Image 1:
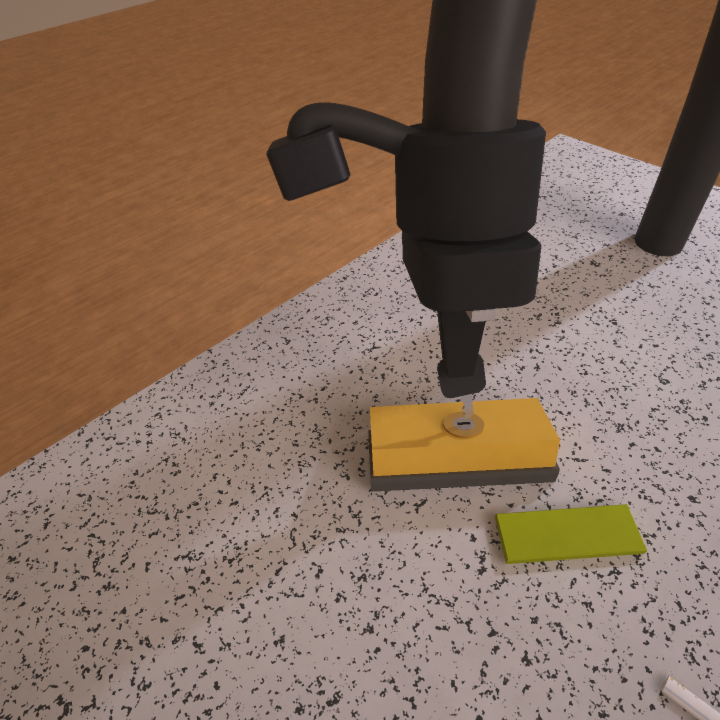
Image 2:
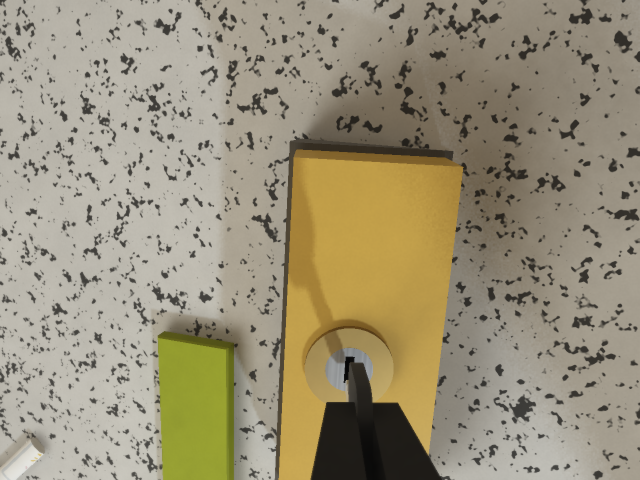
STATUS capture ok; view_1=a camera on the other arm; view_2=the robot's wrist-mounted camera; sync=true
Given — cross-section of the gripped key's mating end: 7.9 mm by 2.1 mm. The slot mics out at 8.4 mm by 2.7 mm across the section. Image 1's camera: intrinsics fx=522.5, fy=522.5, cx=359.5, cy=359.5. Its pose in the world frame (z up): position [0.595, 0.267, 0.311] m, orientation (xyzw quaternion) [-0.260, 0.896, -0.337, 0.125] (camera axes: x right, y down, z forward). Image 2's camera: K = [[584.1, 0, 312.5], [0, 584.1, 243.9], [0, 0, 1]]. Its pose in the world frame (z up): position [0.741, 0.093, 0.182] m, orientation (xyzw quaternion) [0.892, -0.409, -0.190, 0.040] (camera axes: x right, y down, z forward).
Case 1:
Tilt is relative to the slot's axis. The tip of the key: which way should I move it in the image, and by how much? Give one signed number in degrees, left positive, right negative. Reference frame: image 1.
9.3°

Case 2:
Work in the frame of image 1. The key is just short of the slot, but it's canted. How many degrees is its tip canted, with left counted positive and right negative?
-9.3°

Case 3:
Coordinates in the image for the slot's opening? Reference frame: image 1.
[463, 423]

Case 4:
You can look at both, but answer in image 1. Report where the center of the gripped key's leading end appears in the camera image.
[468, 417]

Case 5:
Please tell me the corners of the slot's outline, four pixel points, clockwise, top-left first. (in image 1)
[456, 422], [469, 421], [470, 424], [457, 425]

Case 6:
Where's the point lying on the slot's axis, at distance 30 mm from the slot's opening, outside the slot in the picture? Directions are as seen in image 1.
[465, 384]

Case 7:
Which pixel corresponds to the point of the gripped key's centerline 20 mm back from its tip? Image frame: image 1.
[464, 392]

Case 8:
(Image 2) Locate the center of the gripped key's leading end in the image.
[349, 385]

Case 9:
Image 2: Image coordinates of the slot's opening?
[349, 369]

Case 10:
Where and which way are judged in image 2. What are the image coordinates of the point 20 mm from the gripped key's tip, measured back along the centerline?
[354, 412]

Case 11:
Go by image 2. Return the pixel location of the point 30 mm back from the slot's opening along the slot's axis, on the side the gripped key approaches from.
[355, 427]

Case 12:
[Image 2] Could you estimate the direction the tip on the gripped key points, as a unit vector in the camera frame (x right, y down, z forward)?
[-0.01, -0.09, 1.00]

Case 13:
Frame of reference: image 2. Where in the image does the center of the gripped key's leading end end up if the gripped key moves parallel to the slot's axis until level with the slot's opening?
[348, 377]

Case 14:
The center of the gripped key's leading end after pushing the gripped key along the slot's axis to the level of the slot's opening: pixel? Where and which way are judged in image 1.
[467, 423]

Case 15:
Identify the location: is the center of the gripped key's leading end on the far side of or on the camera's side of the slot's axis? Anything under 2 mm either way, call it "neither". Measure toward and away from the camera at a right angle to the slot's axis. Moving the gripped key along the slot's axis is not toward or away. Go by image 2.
far side

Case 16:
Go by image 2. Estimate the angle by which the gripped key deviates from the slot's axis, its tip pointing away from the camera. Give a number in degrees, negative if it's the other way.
9.3

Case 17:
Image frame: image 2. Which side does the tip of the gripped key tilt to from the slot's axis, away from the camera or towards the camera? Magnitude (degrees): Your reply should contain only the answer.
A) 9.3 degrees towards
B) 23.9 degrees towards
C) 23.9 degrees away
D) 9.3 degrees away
D
